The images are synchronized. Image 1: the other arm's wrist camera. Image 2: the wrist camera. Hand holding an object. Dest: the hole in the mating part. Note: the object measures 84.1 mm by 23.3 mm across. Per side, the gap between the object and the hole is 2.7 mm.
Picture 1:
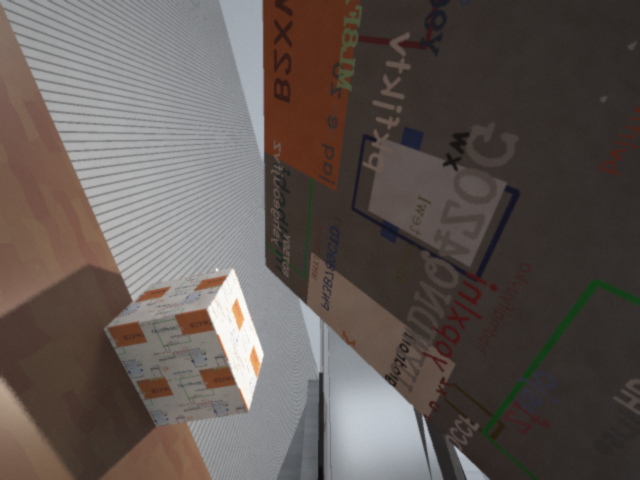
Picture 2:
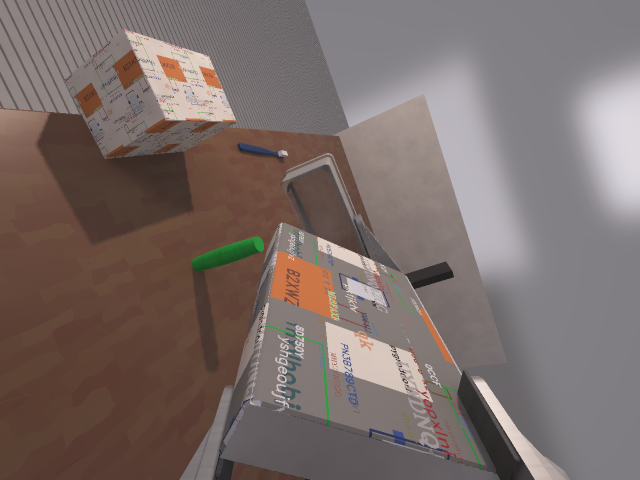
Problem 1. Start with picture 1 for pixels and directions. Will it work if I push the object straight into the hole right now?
Not yet. Swing the object's tail end 6° to the left, pivoting on its leading end. Turn it 41° clockwise, as seen from its tail end. Move the object 3 mm to the left and 7 mm away from the viewer. Then slide it straight in.
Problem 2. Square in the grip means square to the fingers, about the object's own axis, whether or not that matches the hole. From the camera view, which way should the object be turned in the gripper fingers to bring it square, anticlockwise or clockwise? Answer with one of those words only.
anticlockwise
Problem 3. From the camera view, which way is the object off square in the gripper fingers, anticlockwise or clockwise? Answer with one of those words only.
clockwise
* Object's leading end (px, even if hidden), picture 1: (391, 333)
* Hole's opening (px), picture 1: (375, 368)
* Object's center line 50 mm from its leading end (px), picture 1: (455, 128)
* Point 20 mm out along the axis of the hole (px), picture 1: (380, 322)
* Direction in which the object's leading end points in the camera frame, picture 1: [-0.09, 0.83, 0.55]
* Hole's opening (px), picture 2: (332, 238)
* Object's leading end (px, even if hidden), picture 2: (337, 264)
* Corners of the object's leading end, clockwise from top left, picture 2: (280, 221), (406, 275), (387, 302), (265, 253)
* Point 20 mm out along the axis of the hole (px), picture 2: (331, 252)
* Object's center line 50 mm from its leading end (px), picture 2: (348, 318)
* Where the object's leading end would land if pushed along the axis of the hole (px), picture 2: (338, 247)
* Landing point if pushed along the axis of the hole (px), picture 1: (383, 390)
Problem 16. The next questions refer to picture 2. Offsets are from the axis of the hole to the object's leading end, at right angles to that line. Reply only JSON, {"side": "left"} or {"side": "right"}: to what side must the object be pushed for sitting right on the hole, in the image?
{"side": "left"}
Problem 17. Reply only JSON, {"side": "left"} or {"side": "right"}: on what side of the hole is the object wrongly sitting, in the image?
{"side": "right"}
